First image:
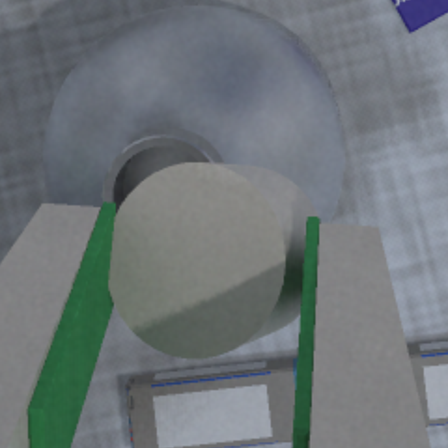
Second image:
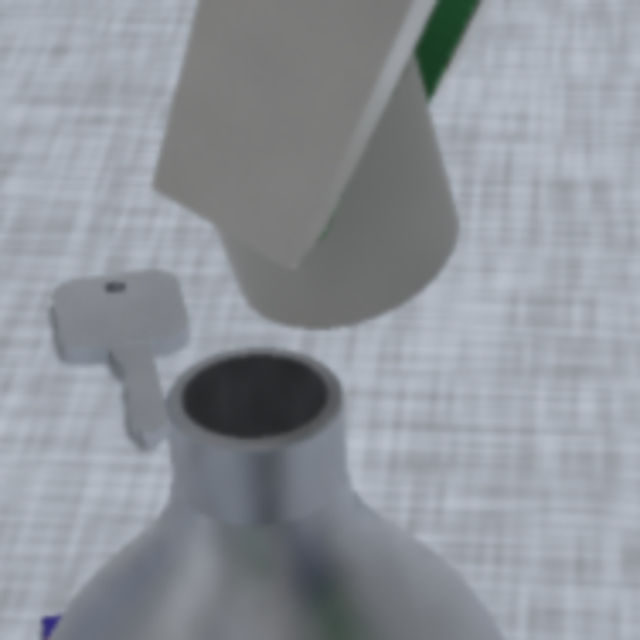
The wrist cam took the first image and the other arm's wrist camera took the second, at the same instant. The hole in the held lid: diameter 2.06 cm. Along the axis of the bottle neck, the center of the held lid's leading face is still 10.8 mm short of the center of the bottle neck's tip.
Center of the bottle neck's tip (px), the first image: [162, 196]
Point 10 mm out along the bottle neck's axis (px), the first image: [153, 208]

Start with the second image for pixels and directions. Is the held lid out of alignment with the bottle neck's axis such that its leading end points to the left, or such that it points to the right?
Right

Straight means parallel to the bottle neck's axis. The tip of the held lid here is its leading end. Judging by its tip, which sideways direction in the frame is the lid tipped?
Right
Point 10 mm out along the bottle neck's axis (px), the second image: [249, 314]
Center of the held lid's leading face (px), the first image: [245, 250]
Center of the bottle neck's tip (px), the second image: [254, 395]
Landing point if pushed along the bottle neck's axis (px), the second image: [349, 336]

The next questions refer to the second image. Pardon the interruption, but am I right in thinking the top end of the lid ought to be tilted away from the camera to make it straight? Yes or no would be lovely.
Yes

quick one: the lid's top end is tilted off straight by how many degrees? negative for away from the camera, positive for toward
+9°
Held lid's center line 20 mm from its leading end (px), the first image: [199, 258]
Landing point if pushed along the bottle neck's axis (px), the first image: [249, 234]

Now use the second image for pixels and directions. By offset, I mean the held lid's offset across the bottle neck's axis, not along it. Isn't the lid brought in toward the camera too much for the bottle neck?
No

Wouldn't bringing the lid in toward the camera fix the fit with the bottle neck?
Yes
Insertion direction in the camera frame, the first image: [0.02, 0.03, 1.00]
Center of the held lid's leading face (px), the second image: [347, 249]
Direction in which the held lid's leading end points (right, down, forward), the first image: [0.25, 0.19, 0.95]
